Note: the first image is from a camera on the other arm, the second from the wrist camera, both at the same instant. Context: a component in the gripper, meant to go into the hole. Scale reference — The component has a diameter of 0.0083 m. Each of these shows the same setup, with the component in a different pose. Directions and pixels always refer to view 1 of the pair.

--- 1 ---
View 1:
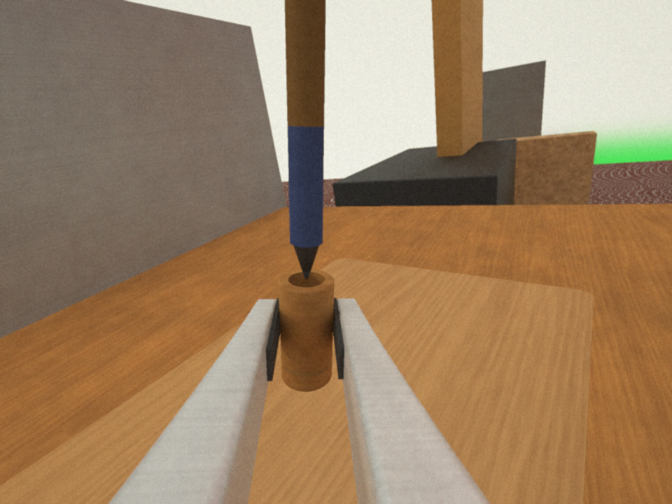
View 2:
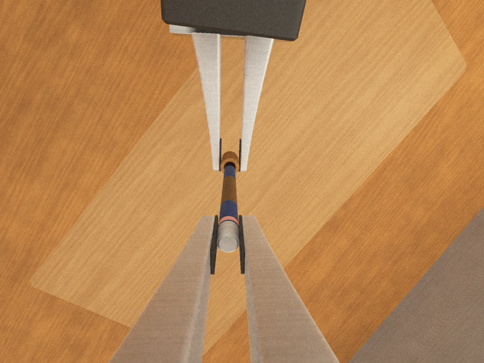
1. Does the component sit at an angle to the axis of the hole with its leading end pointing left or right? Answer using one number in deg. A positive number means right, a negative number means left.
0

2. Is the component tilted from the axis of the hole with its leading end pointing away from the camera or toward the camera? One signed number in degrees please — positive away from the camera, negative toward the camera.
0

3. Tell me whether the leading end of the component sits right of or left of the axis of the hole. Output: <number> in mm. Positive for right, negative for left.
0.0
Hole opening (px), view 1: [306, 279]

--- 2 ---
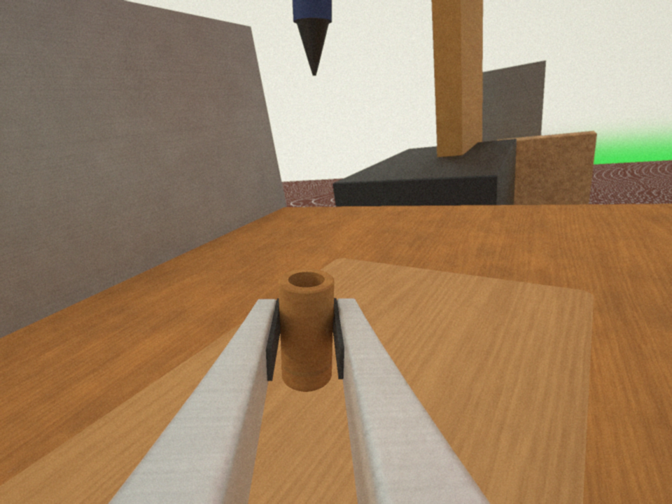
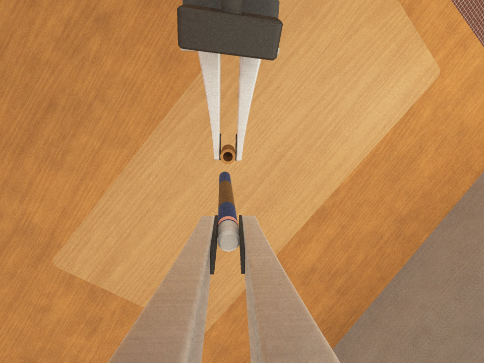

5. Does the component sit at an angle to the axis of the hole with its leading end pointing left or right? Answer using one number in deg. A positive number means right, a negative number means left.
2

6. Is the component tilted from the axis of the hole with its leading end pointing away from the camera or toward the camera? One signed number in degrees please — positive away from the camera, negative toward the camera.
3

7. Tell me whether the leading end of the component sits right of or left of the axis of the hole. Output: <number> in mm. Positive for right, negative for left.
1.9
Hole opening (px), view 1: [306, 279]

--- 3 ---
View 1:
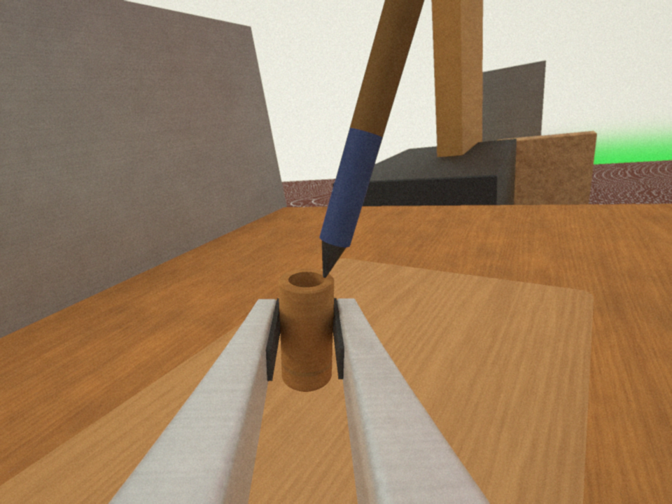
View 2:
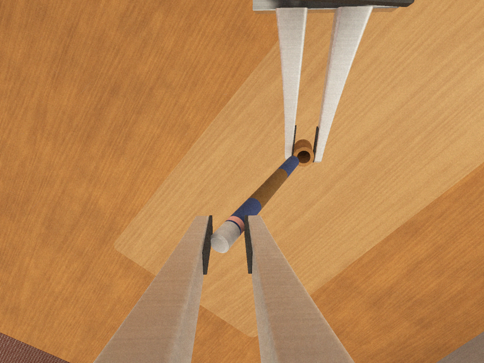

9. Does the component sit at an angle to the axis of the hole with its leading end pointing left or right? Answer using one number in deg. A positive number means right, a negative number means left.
-14

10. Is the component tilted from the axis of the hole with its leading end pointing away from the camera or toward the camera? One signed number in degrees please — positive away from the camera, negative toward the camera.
-4

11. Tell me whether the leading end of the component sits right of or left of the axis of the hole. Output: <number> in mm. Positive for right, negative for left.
4.7
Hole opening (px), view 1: [306, 279]

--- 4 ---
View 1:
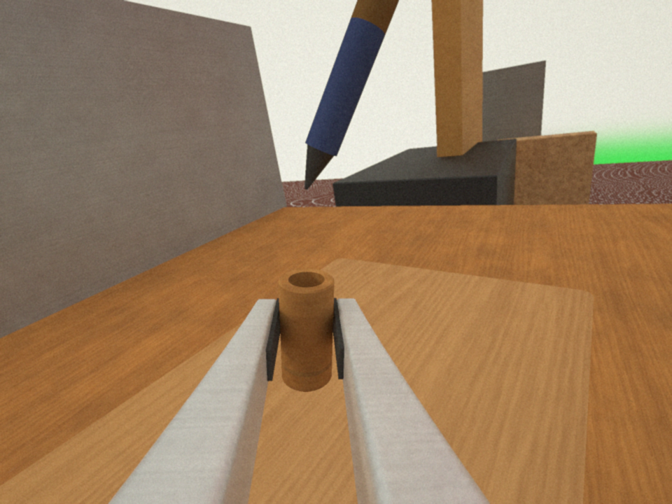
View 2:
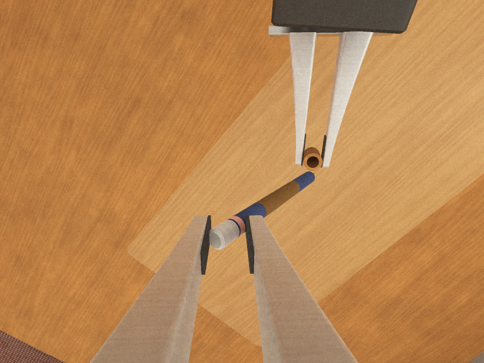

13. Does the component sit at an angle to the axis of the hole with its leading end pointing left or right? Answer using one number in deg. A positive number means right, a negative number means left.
-21

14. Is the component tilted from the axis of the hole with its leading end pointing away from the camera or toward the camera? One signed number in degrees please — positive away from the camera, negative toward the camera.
0

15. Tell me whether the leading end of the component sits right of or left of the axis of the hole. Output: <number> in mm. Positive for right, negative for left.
-0.1
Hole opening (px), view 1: [306, 279]

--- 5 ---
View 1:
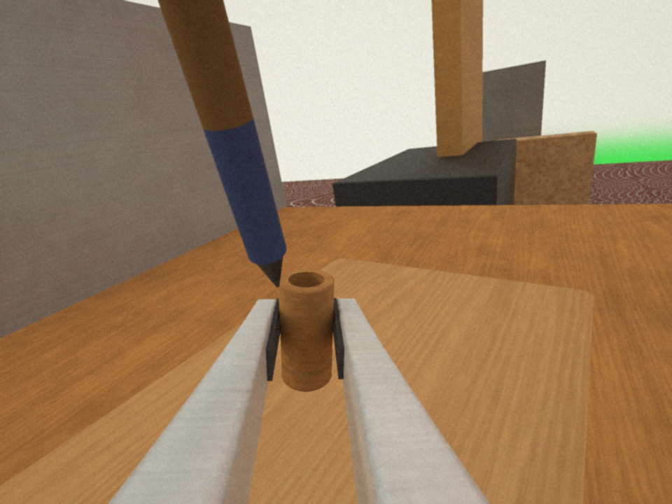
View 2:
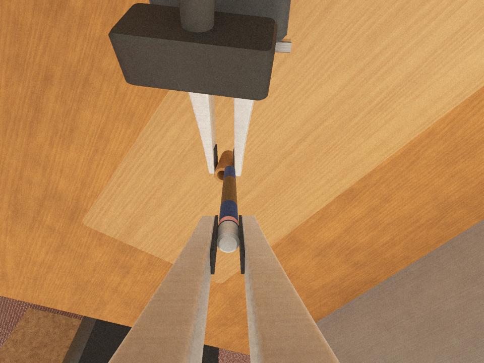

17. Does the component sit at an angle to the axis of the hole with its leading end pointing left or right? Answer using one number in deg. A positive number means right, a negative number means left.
10

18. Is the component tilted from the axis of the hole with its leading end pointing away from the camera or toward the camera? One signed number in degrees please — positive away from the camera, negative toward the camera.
17

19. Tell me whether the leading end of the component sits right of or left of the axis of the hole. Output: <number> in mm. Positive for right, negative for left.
-7.1
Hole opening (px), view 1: [306, 279]

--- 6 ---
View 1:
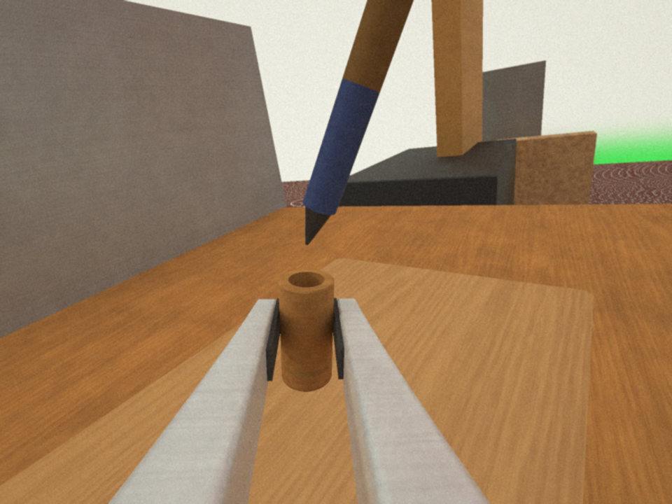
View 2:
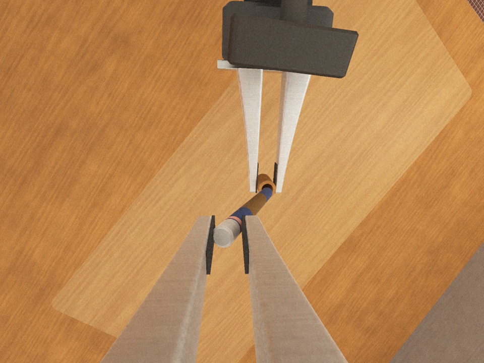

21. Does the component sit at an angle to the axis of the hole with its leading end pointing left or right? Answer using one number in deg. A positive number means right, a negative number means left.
-17

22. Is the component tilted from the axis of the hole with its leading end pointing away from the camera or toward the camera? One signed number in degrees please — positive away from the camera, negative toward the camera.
6

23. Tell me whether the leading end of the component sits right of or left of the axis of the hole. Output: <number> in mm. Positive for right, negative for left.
0.1
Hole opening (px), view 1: [306, 279]
